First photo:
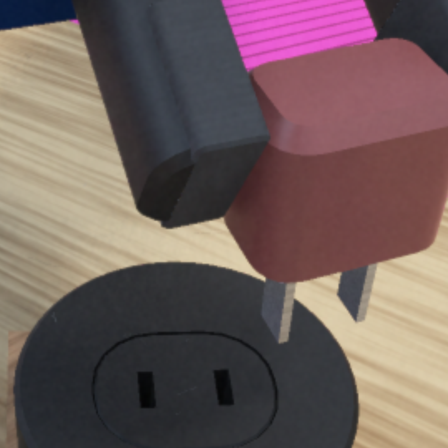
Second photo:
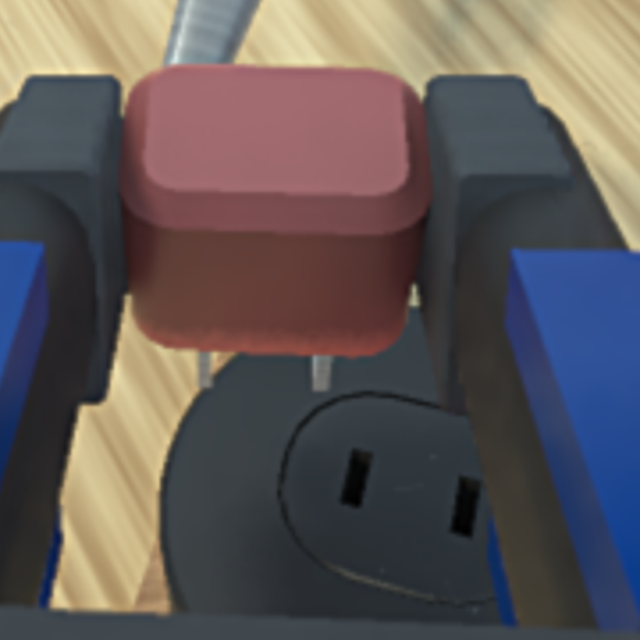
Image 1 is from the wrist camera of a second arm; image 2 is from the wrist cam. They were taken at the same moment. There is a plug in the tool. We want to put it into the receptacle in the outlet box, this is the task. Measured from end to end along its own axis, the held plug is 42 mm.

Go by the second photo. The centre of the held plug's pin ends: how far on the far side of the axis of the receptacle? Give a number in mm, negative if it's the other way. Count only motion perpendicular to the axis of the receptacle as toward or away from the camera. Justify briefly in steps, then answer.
The second photo: leading end at (262, 365), receptacle at (410, 491)
The first photo: leading end at (312, 319), receptacle at (185, 388)
Let g be the gap along the axis, d the offset away from the second photo's camera, and s the offset to the right in the second photo
s ≈ -17.4 mm
In the second photo it looks 10.0 mm out along the axis: 0.47 g + 0.88 d + 0.1 s = 10.0
In the first photo it looks 12.9 mm out along the axis: 0.61 g - 0.73 d - 0.29 s = 12.9
Solving: g = 17.6 mm, d = 3.9 mm
So: +3.9
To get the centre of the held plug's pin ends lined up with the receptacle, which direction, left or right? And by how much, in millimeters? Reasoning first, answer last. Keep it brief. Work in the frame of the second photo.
Leading end at (262, 365), receptacle at (410, 491)
Gap along the axis ≈ 17.6 mm
Pushed straight in, it lands at (263, 445)
Its miss has a component of 149.1 px left
Scale that way ≈ 8.57 px/mm
Offset = 149.1 / 8.57 = 17.4 mm
So: Right, 17.4 mm
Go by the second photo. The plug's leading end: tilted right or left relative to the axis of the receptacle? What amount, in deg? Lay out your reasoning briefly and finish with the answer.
Leading end at (262, 365)
30 mm back along its center line: (270, 206)
If it were straight, that would be at (258, 192)
The difference has a component of 13.9 px right
At about 10.61 px/mm, that's 13.9 / 10.61 = 1.3 mm
Its tail end leans asin(1.3 / 30) = 2° that way, so its leading end points left
So: Left, 2°
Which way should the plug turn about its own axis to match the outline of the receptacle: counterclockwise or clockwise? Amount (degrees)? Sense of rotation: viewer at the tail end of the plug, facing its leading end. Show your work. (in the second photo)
Across its leading end, its midline runs from (198, 362) to (326, 367)
Matched to the receptacle, that would run from (200, 348) to (324, 382)
So it's rolled about 15° counterclockwise
So: Clockwise, 15°
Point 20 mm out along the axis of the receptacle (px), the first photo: (196, 306)
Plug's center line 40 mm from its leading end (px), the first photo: (351, 92)
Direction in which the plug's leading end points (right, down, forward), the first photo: [0.00, 0.69, 0.72]
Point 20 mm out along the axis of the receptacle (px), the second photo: (423, 401)
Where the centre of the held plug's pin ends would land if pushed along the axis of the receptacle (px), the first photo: (293, 390)
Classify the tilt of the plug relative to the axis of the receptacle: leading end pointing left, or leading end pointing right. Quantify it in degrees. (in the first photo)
Right, 4°
